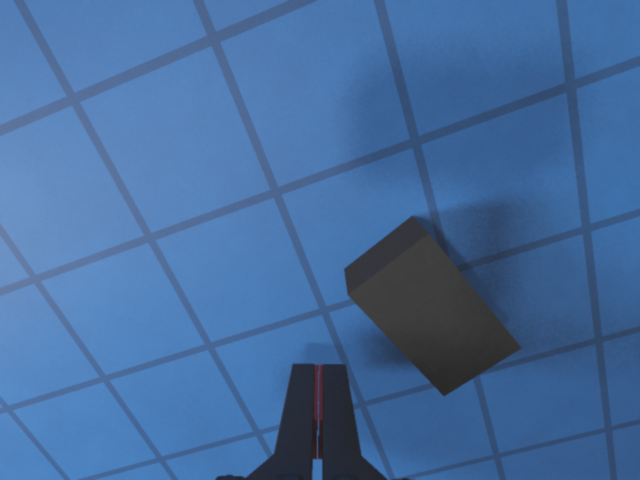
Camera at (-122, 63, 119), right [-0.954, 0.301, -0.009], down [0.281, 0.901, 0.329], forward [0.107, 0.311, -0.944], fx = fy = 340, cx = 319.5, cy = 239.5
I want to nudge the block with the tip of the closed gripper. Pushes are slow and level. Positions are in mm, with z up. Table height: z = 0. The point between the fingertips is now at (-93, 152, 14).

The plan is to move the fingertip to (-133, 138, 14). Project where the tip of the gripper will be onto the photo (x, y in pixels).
(413, 325)

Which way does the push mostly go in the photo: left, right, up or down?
right

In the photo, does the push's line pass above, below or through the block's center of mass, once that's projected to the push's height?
Through it

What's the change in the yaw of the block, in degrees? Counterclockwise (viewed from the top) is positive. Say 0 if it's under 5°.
0
